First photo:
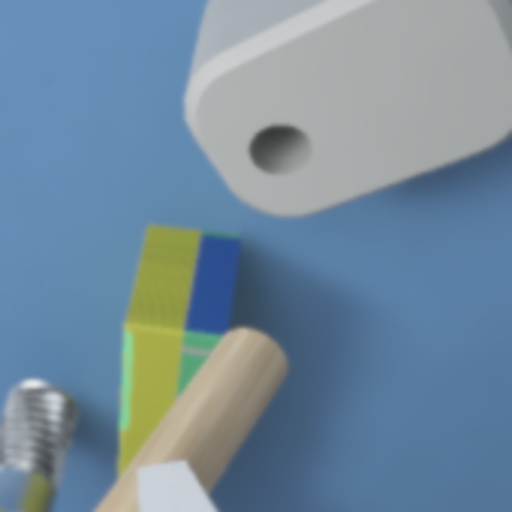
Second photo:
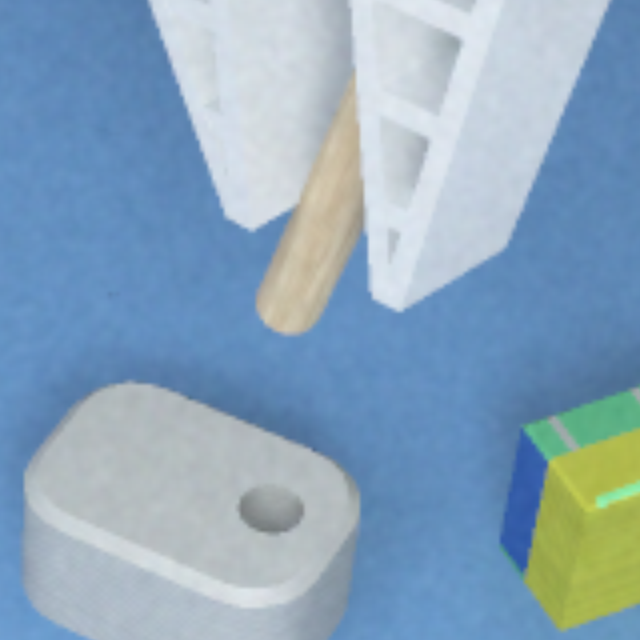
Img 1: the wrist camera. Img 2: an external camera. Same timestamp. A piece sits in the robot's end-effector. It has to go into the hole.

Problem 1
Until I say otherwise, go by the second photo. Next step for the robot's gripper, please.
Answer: Tilt the piece's back end 8 deg left and 19 deg away from the camera, pivoting on its tip. Move the piece 0.6 mm away from the camera. Then guide it straight in.
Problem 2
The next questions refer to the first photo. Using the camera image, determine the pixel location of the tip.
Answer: (254, 357)
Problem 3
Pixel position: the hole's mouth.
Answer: (280, 150)
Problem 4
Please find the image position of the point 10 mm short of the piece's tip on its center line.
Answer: (212, 417)
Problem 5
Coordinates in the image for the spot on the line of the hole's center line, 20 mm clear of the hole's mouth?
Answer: (268, 253)
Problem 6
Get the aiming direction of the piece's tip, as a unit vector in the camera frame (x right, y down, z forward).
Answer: [0.54, -0.64, 0.55]
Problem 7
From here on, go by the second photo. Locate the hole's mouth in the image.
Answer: (271, 508)
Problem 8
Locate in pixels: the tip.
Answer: (289, 303)
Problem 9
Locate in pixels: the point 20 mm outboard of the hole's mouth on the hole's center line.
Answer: (282, 401)
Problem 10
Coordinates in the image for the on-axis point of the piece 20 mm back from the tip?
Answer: (323, 229)
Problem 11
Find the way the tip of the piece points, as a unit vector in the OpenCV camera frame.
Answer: [-0.04, 0.31, 0.95]
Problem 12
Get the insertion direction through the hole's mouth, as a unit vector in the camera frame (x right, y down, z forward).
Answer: [0.05, 0.62, 0.78]
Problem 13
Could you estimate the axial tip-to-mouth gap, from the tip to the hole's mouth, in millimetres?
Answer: 37.6
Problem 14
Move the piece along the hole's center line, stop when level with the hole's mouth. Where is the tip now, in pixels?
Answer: (266, 512)
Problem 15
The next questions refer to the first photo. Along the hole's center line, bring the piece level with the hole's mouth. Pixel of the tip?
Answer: (279, 145)
